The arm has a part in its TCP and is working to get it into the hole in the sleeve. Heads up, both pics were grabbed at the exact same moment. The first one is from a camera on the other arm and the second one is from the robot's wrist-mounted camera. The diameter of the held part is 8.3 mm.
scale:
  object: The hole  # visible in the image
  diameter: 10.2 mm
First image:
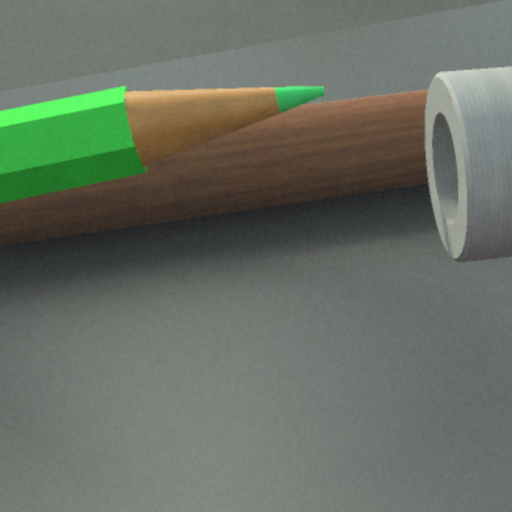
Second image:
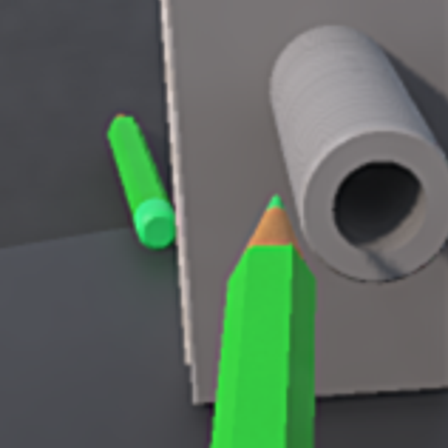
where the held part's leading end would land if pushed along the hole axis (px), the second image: (272, 177)
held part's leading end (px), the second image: (276, 199)
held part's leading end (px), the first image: (324, 90)
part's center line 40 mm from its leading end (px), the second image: (265, 401)
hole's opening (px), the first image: (445, 168)
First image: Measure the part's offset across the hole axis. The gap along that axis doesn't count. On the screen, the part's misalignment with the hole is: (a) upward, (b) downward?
(a) upward
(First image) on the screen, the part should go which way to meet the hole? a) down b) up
a
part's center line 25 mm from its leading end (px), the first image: (59, 145)
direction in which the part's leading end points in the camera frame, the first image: [0.97, -0.22, 0.11]
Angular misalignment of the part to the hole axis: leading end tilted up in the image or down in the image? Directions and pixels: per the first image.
up
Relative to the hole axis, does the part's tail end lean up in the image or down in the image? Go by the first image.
down
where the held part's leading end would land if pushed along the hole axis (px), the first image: (416, 83)
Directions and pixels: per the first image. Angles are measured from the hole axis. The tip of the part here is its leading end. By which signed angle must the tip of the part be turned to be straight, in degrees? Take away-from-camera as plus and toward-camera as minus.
+8°
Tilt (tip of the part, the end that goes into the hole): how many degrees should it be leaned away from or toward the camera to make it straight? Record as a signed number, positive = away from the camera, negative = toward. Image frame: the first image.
8°
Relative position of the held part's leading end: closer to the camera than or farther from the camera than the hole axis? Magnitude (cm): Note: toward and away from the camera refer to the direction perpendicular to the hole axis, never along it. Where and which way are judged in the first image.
farther, 0.9 cm
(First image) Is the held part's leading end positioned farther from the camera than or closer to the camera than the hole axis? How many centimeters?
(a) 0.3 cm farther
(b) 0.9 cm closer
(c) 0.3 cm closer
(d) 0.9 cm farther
d
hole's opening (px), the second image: (379, 207)
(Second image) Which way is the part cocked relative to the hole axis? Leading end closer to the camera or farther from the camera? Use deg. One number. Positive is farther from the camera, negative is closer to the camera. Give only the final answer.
-8
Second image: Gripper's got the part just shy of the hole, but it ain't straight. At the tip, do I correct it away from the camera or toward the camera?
Away
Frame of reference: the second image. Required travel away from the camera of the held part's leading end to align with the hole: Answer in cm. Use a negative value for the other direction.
0.7
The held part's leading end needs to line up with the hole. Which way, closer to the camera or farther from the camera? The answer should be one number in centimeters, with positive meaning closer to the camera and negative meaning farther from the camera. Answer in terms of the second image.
-0.7
